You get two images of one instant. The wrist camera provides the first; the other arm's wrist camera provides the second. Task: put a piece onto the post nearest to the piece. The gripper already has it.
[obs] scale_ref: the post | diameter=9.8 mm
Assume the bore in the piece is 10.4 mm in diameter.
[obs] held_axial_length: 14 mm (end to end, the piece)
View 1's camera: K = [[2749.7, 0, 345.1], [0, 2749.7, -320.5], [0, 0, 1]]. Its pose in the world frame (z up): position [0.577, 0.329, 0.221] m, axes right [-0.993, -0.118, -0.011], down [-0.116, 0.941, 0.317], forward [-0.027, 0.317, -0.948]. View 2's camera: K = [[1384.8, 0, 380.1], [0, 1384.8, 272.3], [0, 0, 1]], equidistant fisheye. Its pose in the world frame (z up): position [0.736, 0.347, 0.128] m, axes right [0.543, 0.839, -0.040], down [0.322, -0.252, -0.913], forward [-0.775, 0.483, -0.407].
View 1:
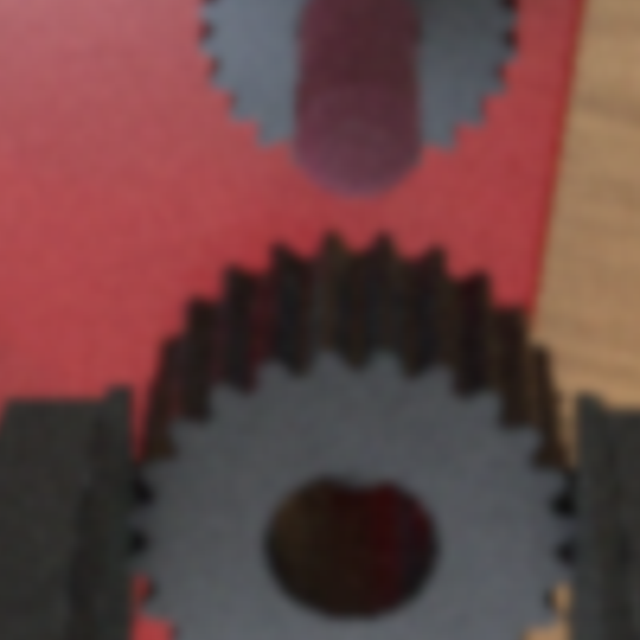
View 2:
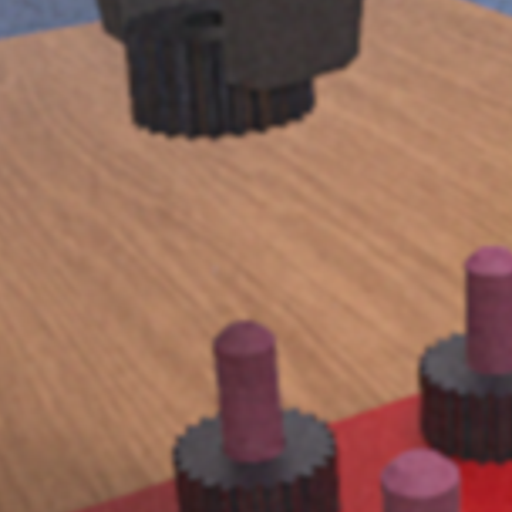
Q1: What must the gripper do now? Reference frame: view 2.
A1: It's lined up and straight, so push it straight on.
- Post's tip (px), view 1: (357, 153)
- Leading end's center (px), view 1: (353, 414)
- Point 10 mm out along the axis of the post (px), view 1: (356, 221)
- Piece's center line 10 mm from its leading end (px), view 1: (352, 510)
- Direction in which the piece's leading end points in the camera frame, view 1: [0.01, -0.32, 0.95]
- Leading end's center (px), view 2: (223, 111)
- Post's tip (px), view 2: (242, 328)
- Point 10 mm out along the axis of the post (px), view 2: (237, 267)
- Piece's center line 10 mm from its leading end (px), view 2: (218, 42)
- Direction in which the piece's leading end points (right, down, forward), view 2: [0.04, 0.91, 0.41]
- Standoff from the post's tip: 34 mm
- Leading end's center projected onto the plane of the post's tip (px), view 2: (242, 328)
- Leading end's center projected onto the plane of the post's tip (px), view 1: (357, 153)
